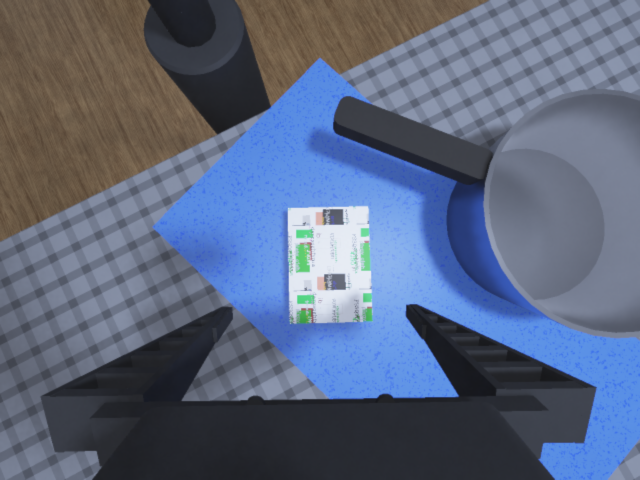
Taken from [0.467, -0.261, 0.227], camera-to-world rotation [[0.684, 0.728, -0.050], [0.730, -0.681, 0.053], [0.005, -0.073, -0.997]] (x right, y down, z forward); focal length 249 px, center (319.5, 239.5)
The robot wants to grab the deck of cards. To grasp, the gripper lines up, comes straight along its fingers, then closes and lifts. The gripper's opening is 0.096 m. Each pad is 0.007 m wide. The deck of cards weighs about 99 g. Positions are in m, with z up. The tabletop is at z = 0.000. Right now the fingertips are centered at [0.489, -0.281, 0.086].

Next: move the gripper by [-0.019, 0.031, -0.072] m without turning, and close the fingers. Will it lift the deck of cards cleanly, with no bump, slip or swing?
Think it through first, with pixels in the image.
Open fingertips: [274, 252] and [387, 251]
Their height above the table: 0.014 m
Way in: clear.
The fingers overlap it by 0.006 m from their tips.
Width at the pads: 0.067 m
Once gripped, the pads press on it head-on.
Weight: about 99 g
Center of mass: [329, 263]
The pads can hold that.
Answer: Yes.
